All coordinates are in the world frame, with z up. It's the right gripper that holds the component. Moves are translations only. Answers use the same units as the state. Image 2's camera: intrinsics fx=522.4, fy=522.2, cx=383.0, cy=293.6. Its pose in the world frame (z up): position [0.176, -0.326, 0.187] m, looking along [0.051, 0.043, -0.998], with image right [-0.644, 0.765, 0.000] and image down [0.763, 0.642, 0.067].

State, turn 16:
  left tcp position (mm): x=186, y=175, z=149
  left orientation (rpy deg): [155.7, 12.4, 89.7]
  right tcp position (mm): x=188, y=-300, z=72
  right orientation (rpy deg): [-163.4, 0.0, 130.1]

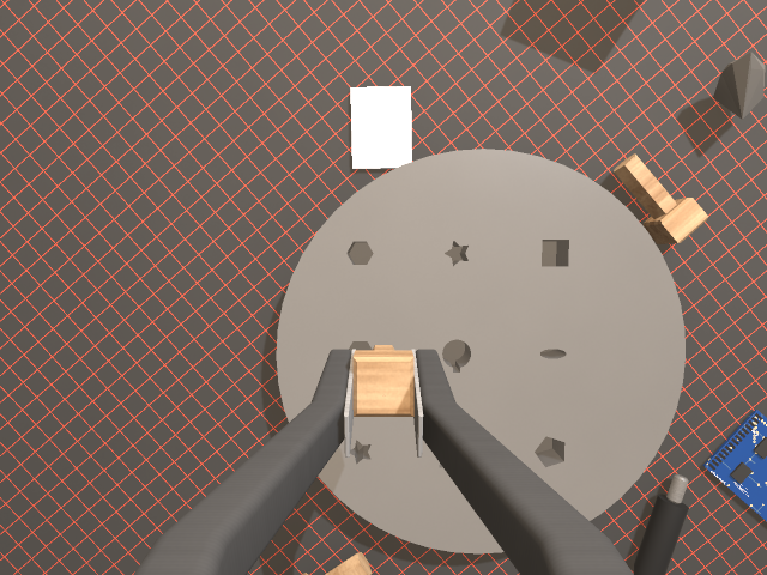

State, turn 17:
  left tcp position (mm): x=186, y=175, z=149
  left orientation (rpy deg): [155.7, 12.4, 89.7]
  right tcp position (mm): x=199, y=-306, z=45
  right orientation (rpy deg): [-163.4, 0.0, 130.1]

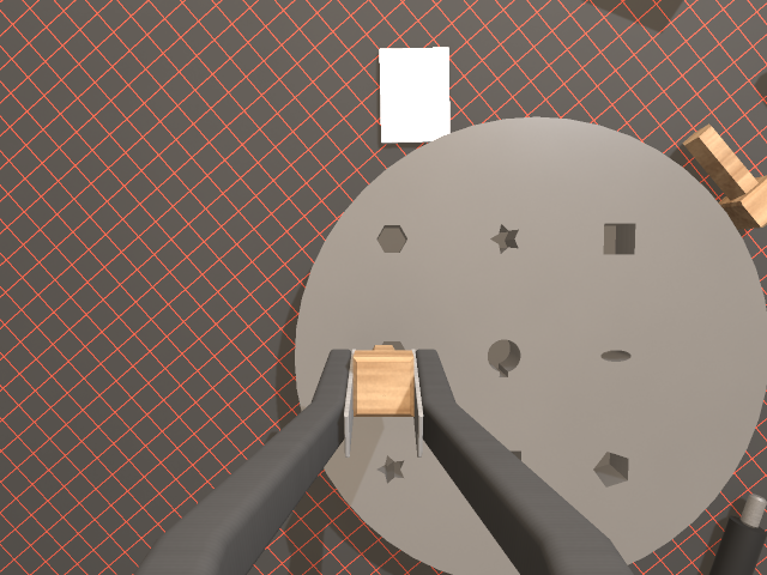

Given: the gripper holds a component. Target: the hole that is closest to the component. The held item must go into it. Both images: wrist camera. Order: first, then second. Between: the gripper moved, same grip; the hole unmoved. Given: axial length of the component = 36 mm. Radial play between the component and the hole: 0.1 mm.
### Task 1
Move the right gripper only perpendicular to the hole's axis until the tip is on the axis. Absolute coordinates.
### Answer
x=197, y=-304, z=45
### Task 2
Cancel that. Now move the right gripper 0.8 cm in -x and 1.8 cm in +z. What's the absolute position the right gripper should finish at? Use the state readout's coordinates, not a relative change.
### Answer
x=191, y=-306, z=63
